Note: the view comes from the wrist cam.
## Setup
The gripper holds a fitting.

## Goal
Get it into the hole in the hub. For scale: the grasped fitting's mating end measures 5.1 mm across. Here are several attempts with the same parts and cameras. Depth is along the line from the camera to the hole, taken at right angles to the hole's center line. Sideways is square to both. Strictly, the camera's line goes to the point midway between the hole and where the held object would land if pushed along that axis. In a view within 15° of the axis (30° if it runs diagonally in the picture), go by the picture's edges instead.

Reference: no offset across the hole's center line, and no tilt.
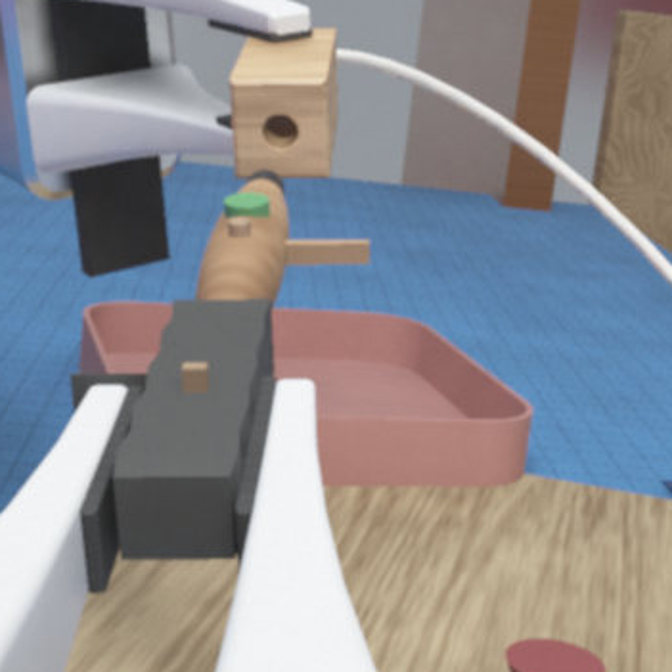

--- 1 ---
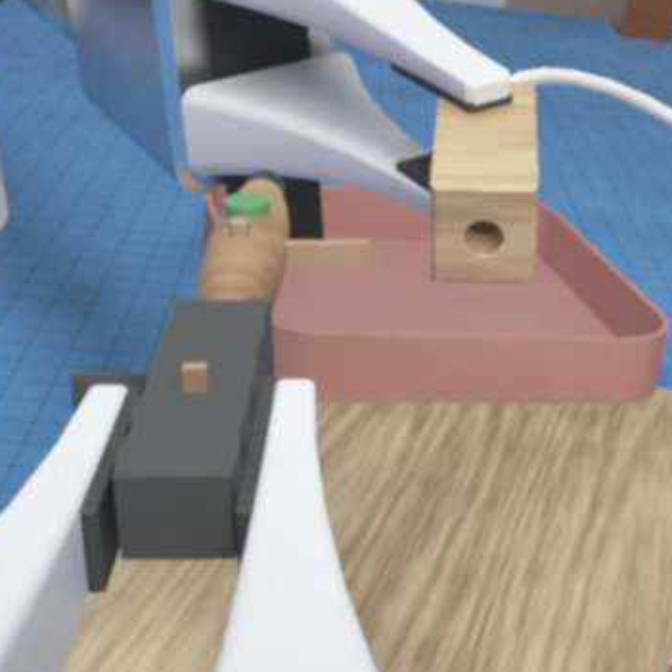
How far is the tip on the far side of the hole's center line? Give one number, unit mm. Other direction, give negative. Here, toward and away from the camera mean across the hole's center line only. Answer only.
-3.9
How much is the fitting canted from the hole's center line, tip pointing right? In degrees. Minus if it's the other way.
-2
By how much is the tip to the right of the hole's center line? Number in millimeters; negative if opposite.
-30.0
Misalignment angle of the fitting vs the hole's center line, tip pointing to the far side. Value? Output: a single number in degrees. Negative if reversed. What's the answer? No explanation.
10

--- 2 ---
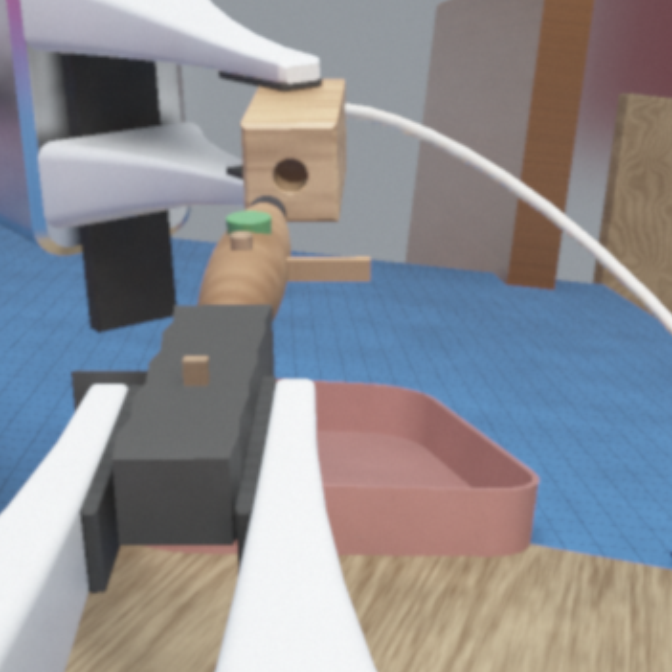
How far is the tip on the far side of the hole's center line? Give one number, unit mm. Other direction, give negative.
-1.2
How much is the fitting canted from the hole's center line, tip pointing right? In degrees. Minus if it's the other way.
0
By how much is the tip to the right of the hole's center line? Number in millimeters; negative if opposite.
-1.5
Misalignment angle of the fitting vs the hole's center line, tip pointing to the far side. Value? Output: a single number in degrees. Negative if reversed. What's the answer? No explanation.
0

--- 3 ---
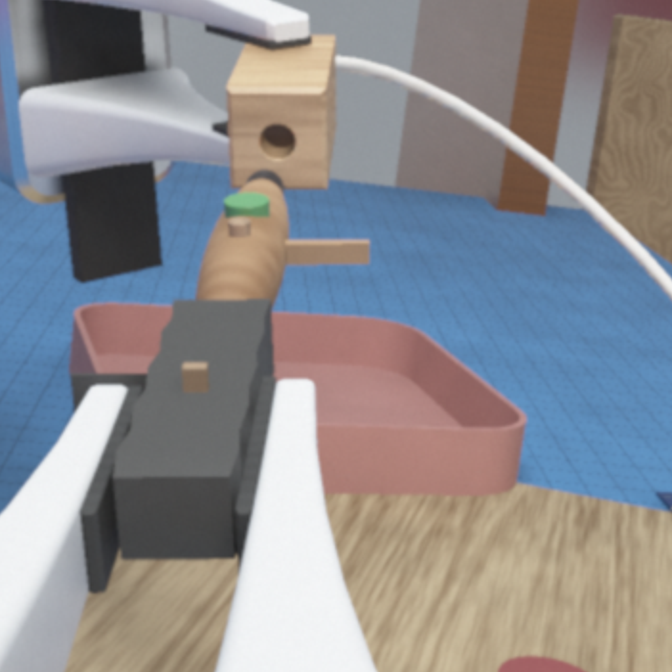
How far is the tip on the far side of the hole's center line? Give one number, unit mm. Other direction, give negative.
0.0
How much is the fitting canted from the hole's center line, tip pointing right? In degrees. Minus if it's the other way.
0
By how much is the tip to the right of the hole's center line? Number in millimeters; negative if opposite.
0.0
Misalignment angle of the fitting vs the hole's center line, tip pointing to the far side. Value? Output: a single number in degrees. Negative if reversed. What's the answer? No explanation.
0

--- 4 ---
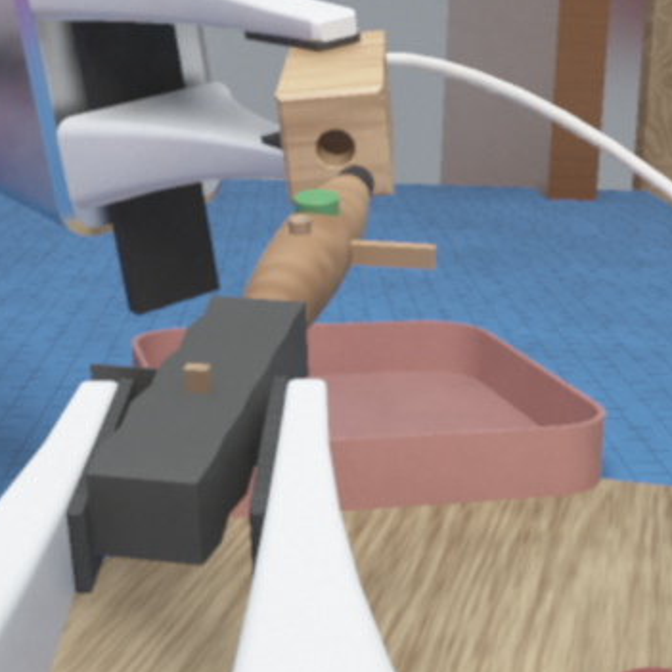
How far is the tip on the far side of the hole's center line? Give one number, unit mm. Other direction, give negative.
2.0
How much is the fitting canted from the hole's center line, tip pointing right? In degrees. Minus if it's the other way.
10
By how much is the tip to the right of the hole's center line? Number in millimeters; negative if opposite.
3.3
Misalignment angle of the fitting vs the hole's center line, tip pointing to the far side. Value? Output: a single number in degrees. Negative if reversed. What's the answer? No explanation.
-2

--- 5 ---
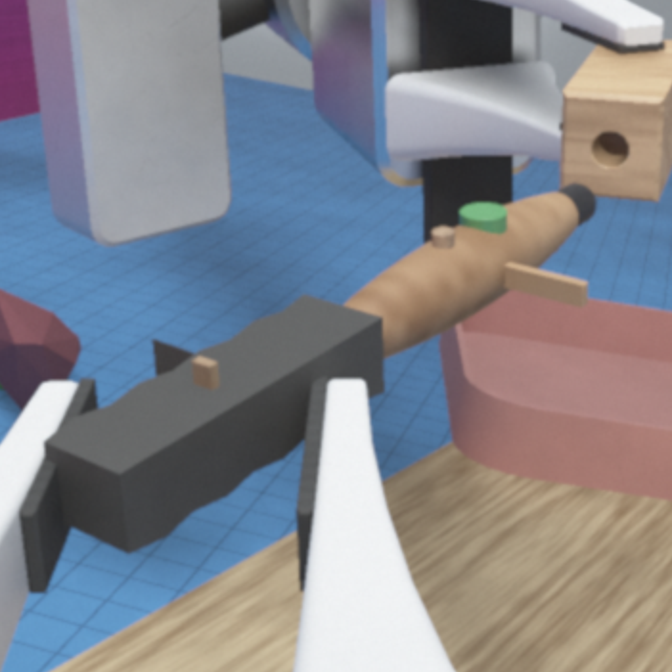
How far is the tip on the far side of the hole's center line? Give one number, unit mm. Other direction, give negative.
-2.5
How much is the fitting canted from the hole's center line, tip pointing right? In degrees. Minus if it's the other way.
16
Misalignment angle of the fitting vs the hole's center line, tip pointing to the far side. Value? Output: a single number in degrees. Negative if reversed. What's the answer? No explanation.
-9

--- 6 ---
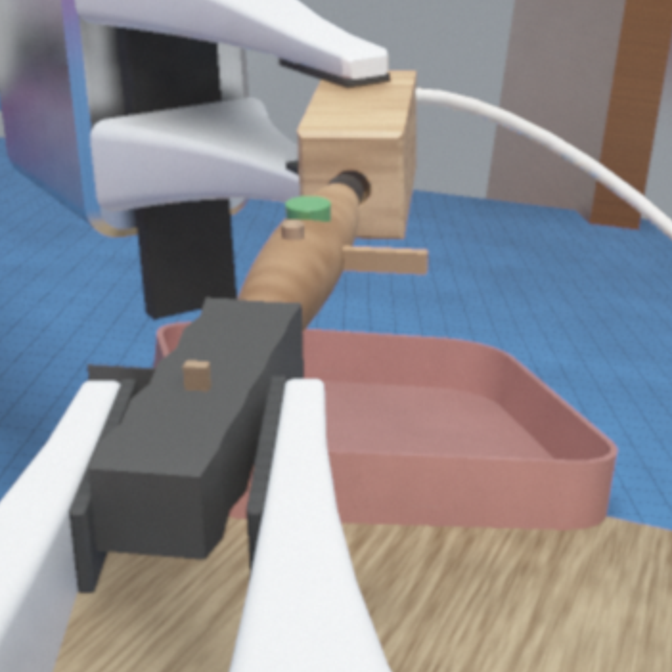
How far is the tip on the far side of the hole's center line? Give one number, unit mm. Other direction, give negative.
-1.7
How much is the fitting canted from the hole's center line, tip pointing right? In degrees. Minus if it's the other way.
5
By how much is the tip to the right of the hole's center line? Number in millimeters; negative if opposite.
-0.6

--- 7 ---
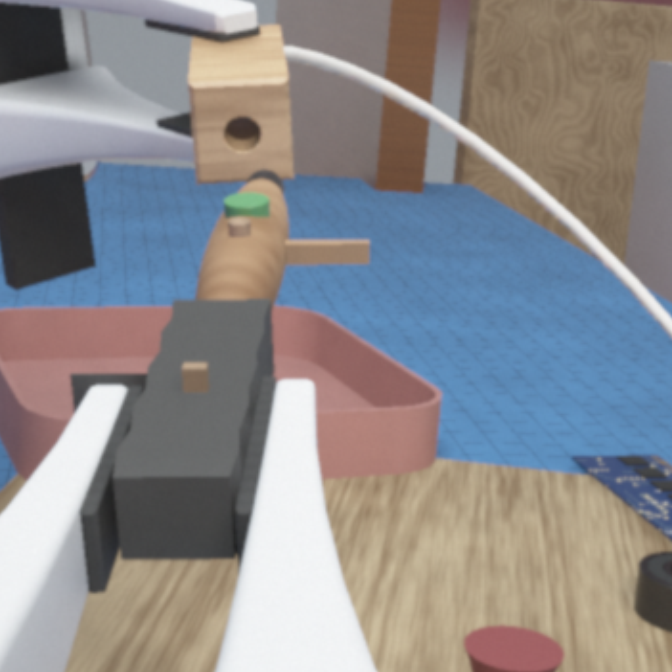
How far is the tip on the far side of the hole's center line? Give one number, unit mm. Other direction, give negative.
1.1
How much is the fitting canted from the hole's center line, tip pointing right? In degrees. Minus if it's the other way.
6
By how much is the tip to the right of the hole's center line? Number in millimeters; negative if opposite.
2.7
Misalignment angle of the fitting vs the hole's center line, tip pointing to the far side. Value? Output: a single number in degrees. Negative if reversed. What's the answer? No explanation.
1
